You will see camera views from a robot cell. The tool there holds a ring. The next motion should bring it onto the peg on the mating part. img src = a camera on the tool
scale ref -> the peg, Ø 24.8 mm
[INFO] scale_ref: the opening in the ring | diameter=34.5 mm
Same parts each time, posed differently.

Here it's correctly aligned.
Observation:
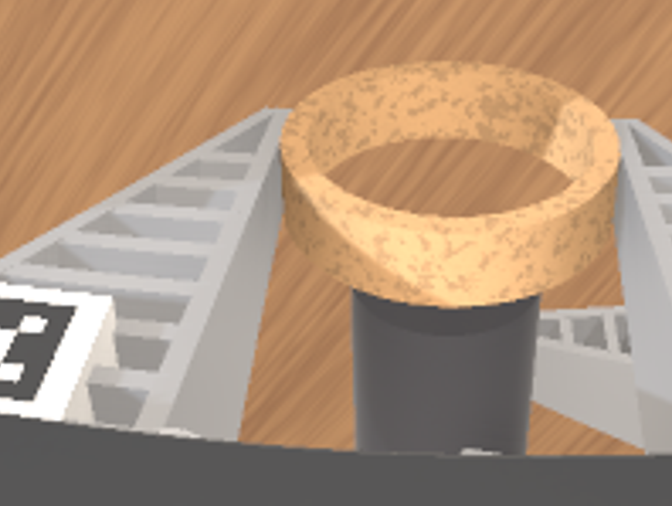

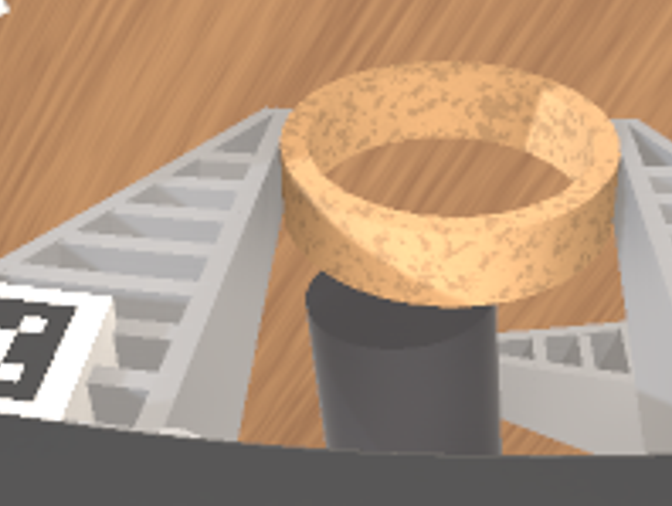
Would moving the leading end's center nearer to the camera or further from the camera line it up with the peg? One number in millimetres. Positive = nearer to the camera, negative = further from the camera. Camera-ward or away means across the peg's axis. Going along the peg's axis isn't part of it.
-0.7

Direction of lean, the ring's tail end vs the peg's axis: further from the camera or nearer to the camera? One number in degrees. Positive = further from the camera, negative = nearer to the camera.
-4

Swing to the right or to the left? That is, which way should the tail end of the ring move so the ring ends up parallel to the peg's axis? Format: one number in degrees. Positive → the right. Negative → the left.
-4

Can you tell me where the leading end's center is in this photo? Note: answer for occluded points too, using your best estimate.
(448, 206)

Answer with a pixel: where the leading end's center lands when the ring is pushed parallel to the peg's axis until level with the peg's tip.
(453, 292)

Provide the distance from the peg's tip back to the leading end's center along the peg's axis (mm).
13.1 mm

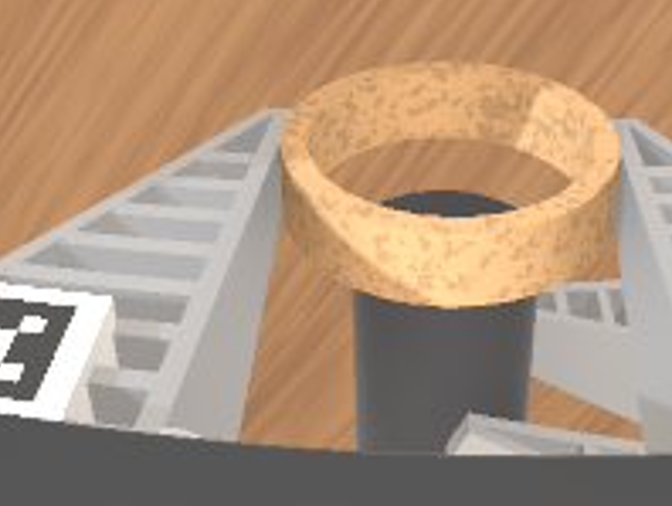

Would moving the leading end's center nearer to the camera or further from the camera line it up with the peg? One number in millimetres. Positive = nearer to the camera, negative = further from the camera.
-3.3

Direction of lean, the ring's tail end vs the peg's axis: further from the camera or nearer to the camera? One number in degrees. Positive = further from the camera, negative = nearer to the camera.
-2

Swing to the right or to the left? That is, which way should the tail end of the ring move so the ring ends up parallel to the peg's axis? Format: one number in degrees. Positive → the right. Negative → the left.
0

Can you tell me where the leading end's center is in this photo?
(448, 206)

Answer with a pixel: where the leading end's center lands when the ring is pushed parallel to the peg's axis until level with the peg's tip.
(446, 253)

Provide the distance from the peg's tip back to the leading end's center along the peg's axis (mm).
7.2 mm

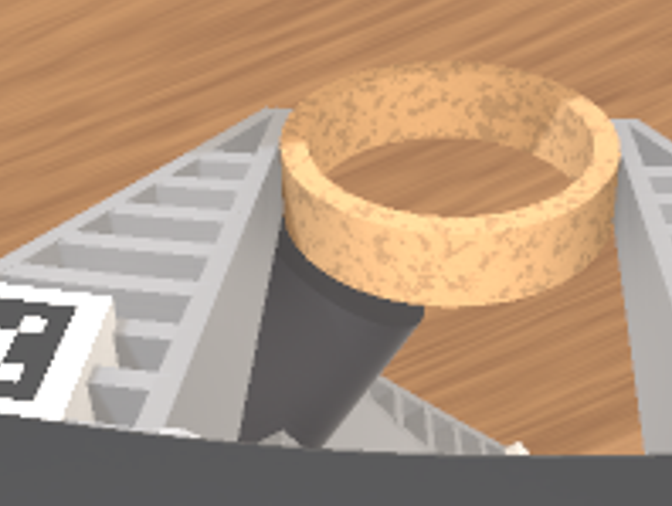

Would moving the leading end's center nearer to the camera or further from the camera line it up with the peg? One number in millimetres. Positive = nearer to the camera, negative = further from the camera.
-1.8

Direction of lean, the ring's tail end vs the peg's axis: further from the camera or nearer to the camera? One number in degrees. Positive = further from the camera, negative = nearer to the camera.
-21

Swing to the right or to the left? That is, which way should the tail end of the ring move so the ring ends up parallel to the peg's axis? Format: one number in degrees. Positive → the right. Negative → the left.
28

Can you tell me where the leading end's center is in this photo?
(448, 206)

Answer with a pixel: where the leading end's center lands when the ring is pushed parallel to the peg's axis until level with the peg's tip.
(382, 296)

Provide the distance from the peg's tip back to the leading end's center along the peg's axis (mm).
15.2 mm

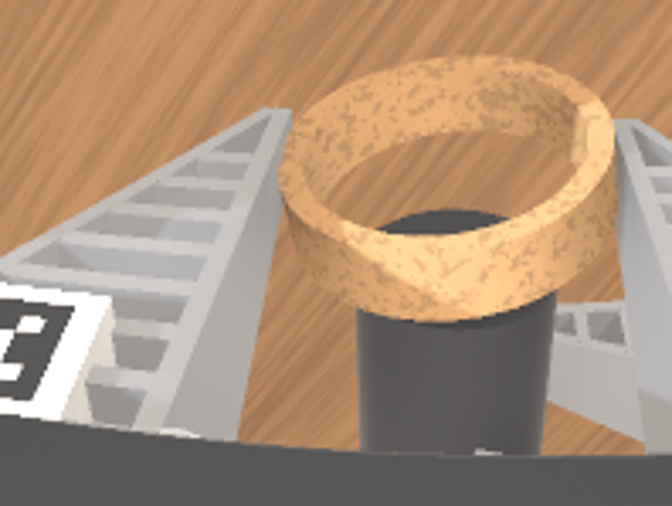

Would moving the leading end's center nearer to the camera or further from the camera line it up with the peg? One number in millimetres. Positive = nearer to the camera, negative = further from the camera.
7.1

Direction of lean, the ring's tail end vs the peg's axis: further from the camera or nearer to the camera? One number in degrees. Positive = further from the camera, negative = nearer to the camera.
-5

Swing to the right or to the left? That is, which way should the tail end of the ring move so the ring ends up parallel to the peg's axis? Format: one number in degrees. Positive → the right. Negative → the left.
8

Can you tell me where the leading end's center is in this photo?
(453, 208)

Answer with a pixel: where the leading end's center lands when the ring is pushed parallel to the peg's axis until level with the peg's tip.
(453, 232)

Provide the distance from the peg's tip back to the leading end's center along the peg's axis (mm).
3.6 mm

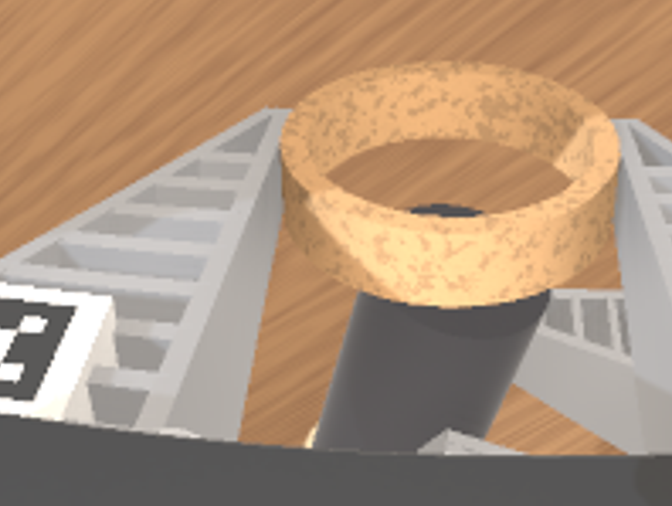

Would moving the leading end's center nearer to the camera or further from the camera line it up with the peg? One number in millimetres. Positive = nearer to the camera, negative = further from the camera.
-2.8

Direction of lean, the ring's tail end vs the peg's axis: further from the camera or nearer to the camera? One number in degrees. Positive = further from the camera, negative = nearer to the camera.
6

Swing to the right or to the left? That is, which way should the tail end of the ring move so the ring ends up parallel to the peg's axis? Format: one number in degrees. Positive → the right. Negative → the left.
14

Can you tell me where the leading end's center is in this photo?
(448, 206)

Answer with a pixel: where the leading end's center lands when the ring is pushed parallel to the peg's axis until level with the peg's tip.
(425, 271)

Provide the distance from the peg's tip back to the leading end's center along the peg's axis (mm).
12.1 mm

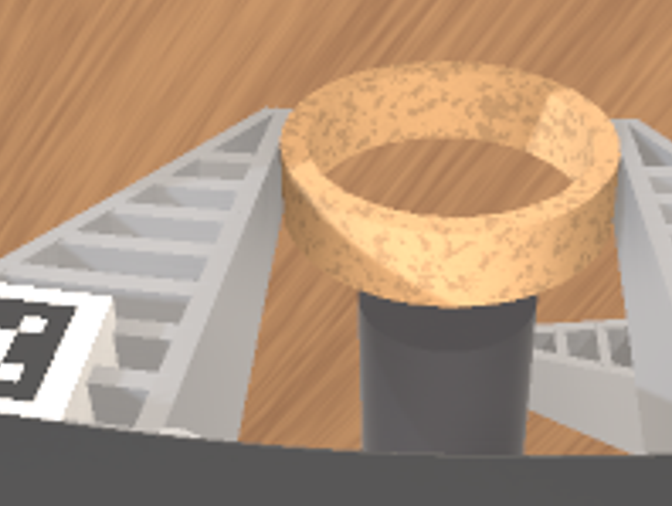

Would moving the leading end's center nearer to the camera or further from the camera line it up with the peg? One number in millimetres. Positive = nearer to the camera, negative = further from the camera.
-6.8

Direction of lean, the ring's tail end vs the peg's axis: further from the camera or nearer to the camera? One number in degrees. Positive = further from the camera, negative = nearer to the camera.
0

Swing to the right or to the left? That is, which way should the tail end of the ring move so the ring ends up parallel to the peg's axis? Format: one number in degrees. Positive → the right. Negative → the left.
0

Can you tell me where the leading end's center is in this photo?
(448, 206)

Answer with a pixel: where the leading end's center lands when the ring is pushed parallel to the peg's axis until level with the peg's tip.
(444, 324)

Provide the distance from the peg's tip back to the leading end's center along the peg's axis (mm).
19.4 mm
